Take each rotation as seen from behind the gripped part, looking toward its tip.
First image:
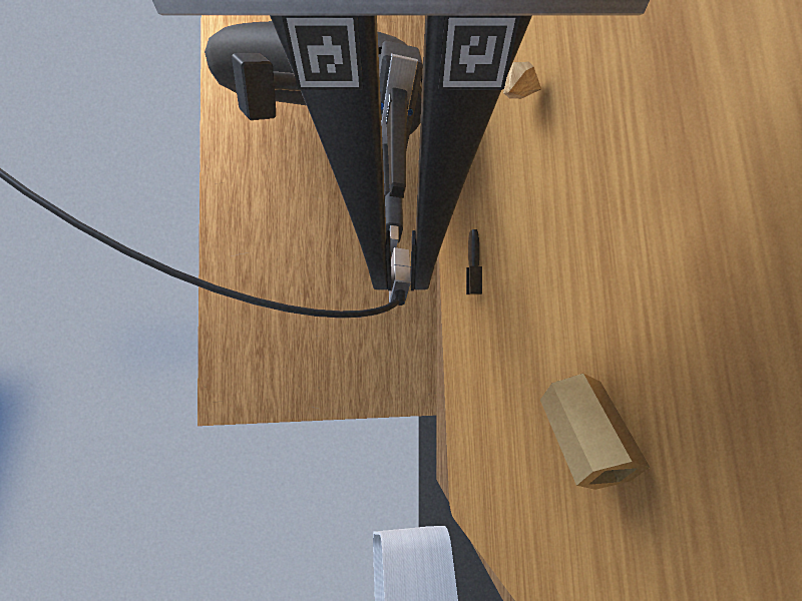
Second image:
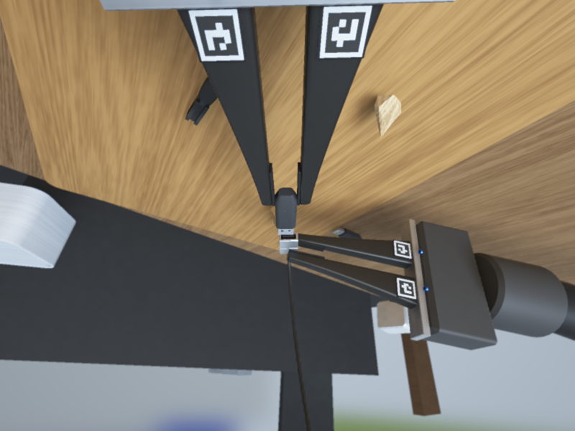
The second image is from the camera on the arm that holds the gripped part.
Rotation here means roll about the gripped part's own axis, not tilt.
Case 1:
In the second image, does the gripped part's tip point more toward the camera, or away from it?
Away
